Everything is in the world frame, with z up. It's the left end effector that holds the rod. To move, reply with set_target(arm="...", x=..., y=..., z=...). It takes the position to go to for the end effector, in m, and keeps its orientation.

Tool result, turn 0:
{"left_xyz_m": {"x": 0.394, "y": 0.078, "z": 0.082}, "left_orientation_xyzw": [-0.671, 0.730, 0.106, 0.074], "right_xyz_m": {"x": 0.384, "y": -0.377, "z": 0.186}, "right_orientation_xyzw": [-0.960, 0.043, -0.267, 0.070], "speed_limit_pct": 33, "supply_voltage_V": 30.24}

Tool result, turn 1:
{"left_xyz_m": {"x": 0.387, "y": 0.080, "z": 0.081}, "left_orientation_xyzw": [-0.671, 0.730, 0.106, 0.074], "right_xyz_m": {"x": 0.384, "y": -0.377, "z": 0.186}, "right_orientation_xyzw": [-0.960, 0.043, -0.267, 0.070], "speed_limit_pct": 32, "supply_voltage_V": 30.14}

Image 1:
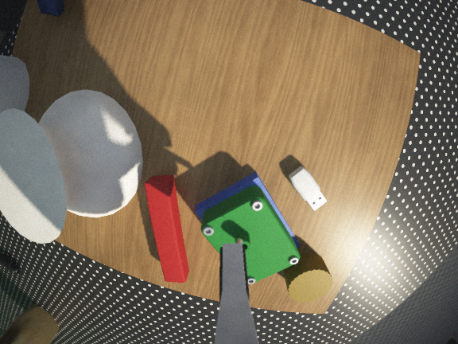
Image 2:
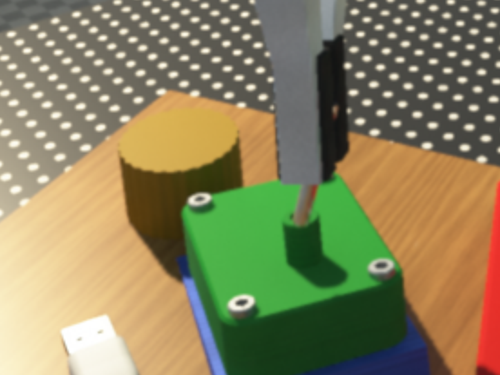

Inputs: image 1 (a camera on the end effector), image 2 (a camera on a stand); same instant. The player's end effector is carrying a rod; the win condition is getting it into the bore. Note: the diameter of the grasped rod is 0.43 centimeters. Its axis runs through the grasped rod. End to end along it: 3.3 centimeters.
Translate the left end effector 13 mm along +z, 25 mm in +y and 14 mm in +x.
set_target(arm="left", x=0.401, y=0.105, z=0.094)
